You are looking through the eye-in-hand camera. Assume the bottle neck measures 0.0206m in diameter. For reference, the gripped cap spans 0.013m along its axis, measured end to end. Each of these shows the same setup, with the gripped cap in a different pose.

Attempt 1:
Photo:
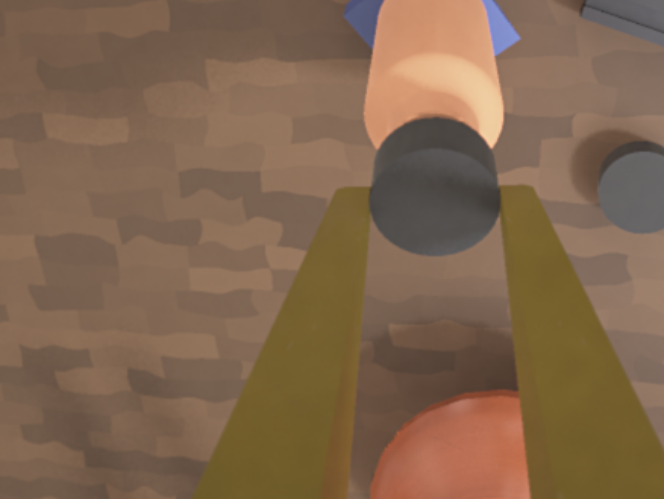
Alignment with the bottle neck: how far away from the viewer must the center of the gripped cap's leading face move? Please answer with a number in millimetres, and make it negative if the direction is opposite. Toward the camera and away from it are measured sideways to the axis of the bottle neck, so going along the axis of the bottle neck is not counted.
0.0
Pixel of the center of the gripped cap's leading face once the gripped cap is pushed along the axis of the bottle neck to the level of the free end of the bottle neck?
(434, 153)

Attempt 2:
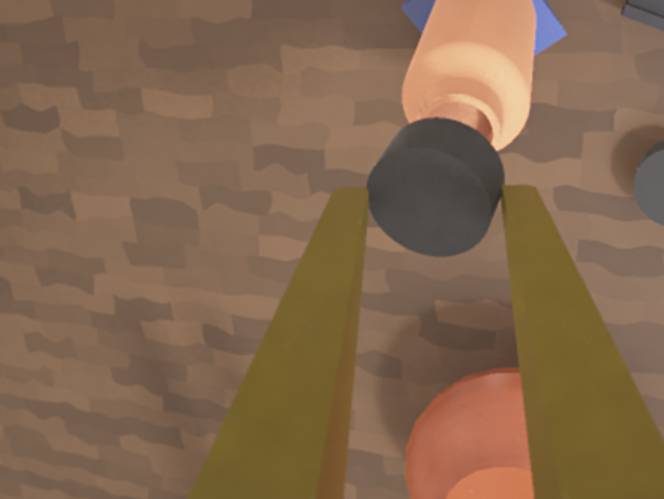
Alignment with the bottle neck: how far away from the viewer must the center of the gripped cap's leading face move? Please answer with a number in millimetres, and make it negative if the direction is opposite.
3.7
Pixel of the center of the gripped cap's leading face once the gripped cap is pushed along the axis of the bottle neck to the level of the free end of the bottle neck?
(457, 119)

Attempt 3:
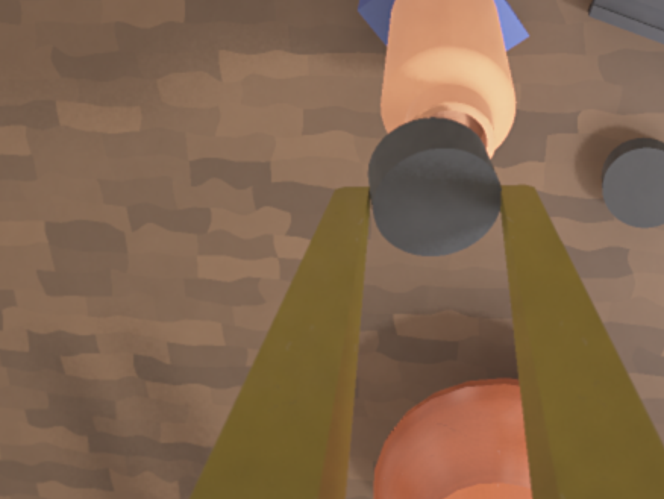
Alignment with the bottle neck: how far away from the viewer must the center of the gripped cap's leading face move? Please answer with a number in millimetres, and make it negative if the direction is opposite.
1.2
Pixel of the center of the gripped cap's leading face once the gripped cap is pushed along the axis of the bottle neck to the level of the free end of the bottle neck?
(428, 139)

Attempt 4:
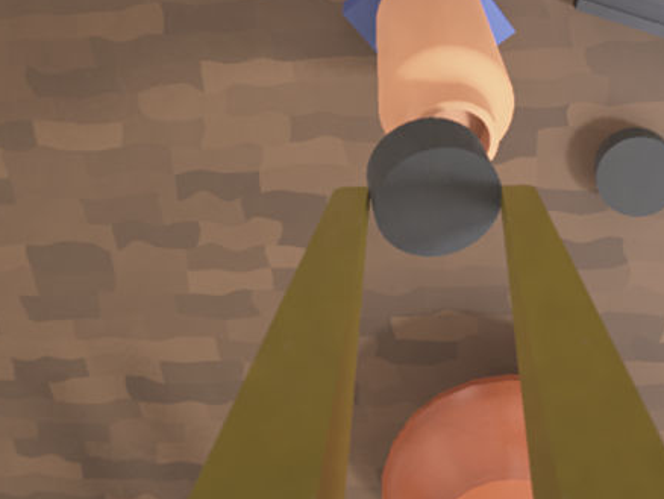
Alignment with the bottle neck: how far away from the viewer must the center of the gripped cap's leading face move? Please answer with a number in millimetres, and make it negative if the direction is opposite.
1.5
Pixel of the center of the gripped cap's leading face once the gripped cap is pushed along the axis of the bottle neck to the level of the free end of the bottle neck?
(423, 141)

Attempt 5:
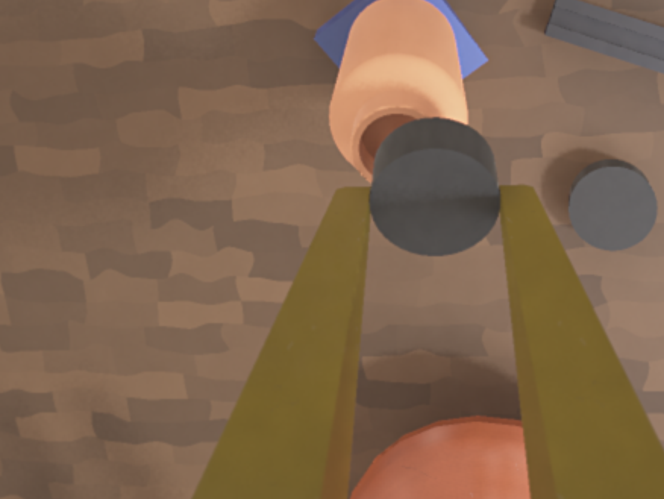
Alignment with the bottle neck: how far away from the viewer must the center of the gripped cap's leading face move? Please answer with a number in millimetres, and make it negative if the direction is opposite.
-1.2
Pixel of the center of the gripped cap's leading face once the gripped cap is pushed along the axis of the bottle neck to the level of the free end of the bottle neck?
(433, 154)

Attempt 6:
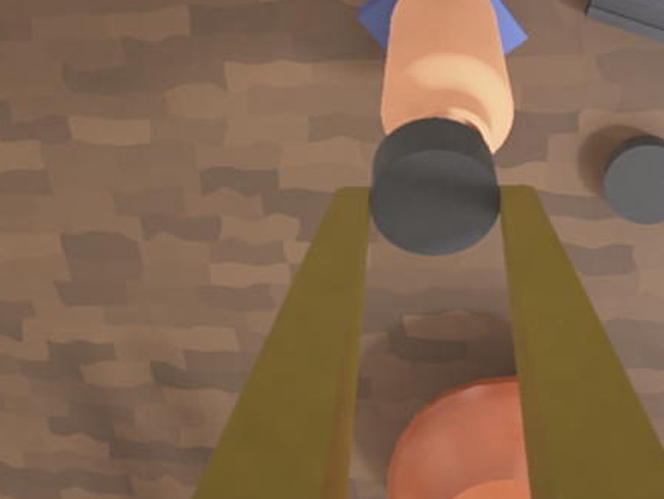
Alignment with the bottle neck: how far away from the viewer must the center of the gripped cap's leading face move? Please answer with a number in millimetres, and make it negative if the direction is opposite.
4.0
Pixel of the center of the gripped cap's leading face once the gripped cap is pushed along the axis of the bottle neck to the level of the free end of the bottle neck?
(432, 133)

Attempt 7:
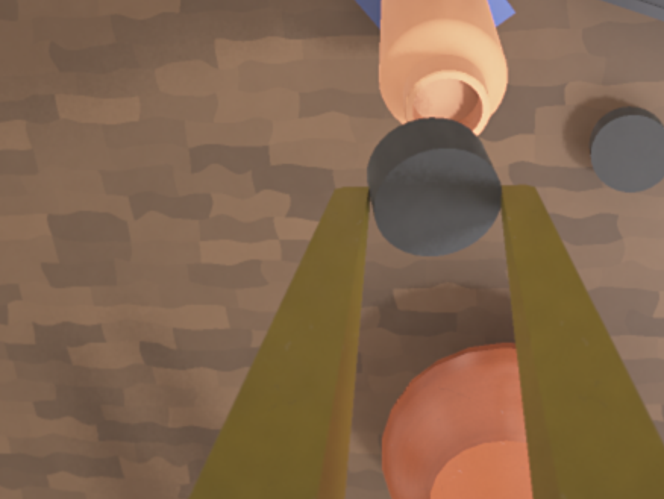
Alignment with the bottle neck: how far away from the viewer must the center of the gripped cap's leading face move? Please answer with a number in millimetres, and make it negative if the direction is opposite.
-0.2
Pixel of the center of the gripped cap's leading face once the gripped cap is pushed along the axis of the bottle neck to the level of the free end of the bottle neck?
(423, 113)
